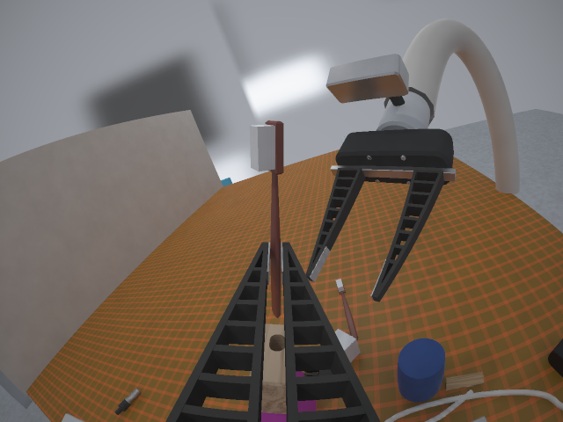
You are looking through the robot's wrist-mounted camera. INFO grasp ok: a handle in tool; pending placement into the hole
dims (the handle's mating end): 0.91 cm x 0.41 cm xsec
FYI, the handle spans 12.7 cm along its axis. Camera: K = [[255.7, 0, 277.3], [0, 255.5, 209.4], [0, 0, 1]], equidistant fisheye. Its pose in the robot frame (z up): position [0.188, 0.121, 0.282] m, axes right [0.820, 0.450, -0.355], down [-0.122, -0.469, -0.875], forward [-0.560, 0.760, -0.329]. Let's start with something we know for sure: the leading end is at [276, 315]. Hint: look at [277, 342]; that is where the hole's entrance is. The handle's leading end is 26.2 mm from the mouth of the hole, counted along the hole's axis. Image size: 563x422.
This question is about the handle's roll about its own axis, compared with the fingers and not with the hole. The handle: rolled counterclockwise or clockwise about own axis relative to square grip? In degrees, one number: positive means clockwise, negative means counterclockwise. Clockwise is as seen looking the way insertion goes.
-29
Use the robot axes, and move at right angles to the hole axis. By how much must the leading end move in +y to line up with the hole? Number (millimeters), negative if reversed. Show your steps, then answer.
Move right ≈ 0.6 mm, along [0.82, 0.45, -0.35]
Move away from the camera ≈ -4.2 mm, along [-0.48, 0.88, 0.03]
y: 0.6 × 0.45 + -4.2 × 0.88 = -3.4 mm
=> -3.4
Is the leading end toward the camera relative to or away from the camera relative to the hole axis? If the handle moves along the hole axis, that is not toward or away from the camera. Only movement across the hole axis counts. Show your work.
Leading end at [276, 315], hole at [277, 342]
Gap along the axis ≈ 26.2 mm
Pushed straight in, it lands at [276, 338]
Its miss has a component of 4.2 px away from the camera
Scale that way ≈ 0.99 px/mm
Offset = 4.2 / 0.99 = 4.2 mm
=> Away
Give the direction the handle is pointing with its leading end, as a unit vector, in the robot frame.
[-0.33, -0.12, -0.94]
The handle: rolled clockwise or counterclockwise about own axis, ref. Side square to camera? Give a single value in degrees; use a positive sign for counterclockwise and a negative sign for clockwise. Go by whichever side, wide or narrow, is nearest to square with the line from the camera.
+29
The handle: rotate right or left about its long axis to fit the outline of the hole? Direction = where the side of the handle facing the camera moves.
Left
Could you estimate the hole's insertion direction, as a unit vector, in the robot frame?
[-0.32, -0.15, -0.93]
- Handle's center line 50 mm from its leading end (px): [275, 257]
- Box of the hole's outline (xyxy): [269, 334, 285, 351]
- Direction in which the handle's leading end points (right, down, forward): [0.01, 0.92, 0.40]
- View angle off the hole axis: 38°
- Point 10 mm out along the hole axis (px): [277, 334]
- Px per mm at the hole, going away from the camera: 1.0
